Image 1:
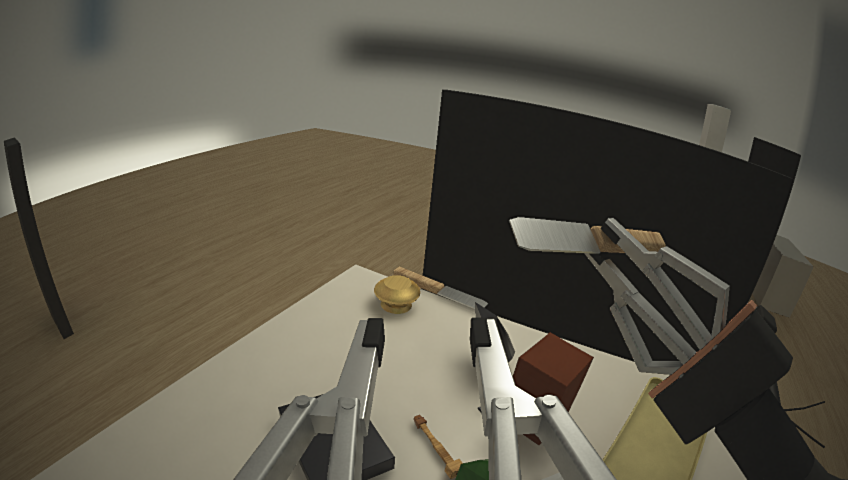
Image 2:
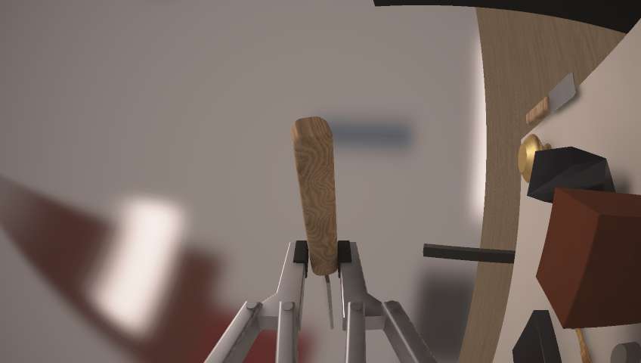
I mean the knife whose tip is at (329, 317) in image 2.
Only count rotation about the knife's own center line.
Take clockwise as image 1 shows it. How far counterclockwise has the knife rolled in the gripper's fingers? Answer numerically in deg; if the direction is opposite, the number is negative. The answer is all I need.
-11
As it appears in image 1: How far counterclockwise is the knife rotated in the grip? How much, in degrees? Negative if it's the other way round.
-11
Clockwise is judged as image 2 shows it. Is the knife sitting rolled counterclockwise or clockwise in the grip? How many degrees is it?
11° counterclockwise
